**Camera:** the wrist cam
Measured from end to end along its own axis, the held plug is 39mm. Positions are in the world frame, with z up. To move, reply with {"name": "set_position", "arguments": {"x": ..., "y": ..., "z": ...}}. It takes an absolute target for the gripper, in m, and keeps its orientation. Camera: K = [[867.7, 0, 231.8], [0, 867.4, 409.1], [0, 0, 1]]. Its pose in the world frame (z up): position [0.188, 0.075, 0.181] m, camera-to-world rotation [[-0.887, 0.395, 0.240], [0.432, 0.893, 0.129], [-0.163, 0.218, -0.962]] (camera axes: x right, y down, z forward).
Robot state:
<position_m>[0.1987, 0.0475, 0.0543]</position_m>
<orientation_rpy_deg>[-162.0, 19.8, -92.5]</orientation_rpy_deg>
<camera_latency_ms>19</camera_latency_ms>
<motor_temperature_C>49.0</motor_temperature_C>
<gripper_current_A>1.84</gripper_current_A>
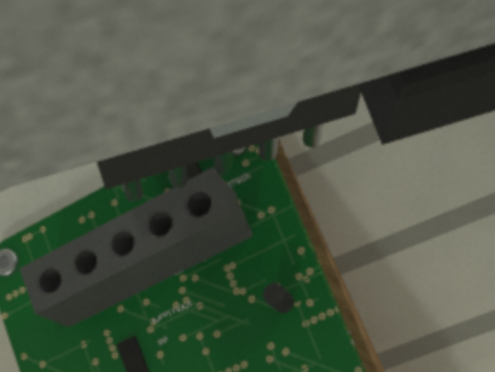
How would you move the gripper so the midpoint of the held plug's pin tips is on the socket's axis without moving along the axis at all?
{"name": "set_position", "arguments": {"x": 0.2223, "y": 0.0487, "z": 0.0547}}
